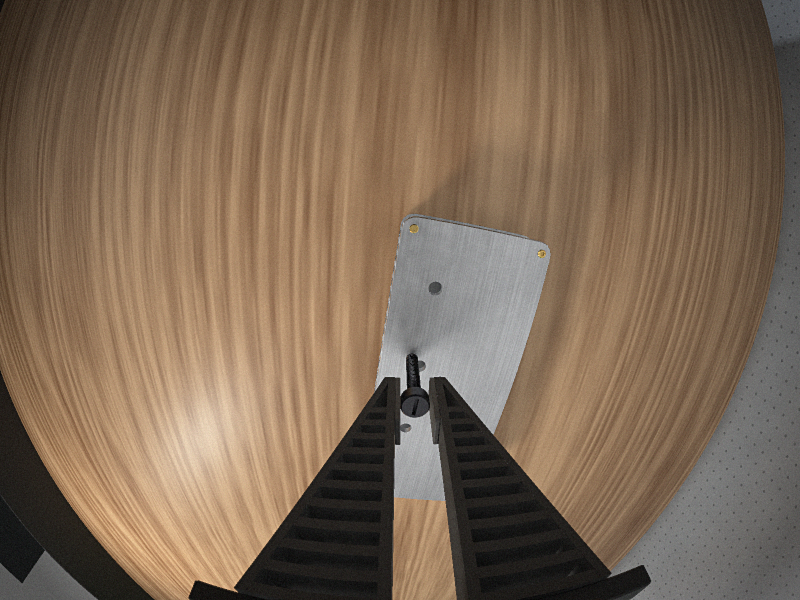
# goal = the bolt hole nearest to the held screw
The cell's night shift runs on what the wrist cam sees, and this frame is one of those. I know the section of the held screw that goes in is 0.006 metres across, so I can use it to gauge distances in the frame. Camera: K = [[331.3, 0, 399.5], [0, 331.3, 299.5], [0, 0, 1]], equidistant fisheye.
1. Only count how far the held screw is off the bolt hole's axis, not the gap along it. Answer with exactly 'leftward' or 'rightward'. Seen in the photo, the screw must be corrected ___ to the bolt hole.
rightward
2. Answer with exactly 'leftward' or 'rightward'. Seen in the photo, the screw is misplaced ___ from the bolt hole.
leftward
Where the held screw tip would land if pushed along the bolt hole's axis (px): (411, 357)
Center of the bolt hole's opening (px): (419, 366)
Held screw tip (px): (411, 358)
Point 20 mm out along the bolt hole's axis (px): (421, 387)
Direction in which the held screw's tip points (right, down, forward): [0.00, -0.30, 0.95]
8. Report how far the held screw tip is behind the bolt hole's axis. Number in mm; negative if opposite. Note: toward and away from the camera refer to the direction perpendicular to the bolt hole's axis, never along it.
-5.3
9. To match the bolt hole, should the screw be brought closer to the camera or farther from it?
Farther
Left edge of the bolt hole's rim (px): (412, 366)
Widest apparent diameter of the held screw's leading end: 12 px
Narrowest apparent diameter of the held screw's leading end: 10 px
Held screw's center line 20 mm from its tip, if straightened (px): (413, 379)
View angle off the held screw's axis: 28°
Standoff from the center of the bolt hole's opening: 1.1 mm
